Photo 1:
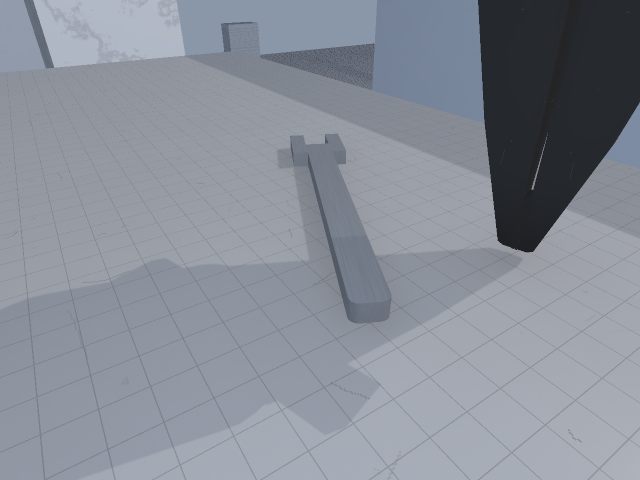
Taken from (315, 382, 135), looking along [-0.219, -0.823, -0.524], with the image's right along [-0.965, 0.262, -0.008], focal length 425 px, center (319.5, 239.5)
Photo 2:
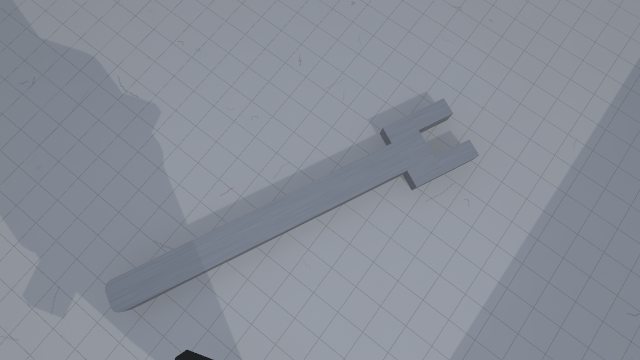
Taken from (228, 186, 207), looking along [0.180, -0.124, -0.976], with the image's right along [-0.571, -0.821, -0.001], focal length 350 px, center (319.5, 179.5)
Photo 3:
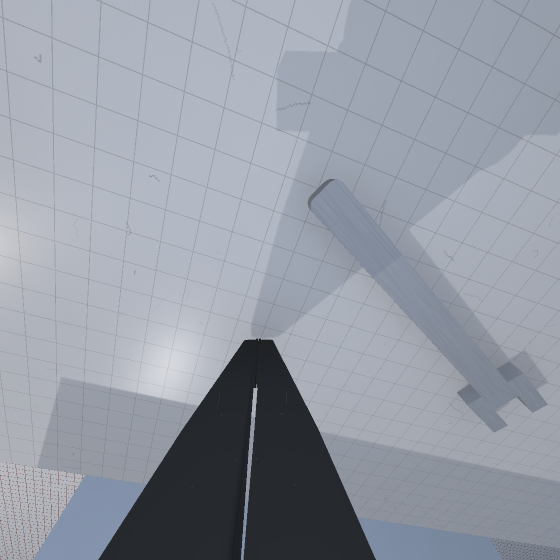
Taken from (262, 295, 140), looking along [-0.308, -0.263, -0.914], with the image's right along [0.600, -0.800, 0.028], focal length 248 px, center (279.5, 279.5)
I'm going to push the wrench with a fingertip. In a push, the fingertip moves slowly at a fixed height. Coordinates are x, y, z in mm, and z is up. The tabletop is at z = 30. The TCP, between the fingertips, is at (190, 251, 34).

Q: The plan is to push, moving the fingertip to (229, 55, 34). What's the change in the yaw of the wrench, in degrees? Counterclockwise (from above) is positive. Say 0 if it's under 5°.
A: 0
